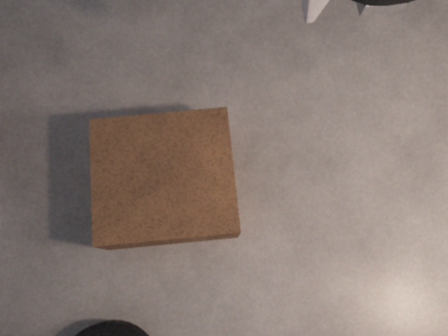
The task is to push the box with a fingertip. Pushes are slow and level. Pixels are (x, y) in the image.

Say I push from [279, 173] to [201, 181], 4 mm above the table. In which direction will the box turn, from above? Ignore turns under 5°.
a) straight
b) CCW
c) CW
a
